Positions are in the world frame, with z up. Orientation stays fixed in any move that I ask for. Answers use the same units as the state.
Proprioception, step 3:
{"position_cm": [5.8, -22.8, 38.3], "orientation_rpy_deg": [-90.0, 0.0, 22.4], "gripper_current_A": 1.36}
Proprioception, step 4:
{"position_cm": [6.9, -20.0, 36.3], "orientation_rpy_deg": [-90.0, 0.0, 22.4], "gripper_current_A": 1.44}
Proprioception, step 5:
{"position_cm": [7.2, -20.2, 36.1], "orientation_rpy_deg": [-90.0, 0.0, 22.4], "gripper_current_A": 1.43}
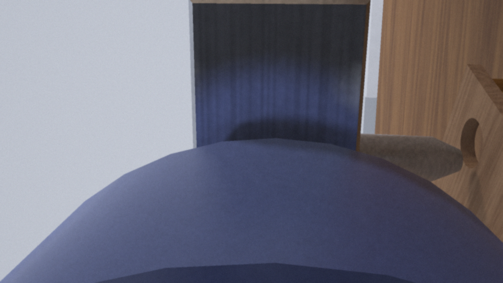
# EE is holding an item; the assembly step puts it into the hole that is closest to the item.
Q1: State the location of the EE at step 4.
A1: [6.9, -20.0, 36.3]

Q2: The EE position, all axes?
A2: [7.2, -20.2, 36.1]

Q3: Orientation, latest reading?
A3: [-90.0, 0.0, 22.4]
